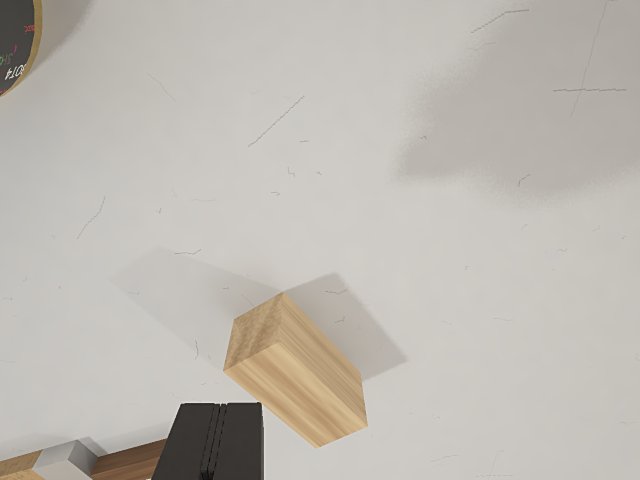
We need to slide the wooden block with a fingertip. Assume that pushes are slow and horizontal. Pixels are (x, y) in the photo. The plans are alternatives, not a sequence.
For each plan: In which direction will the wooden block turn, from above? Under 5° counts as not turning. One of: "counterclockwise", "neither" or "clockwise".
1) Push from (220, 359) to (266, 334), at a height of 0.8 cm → clockwise
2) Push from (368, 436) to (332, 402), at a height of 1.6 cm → neither
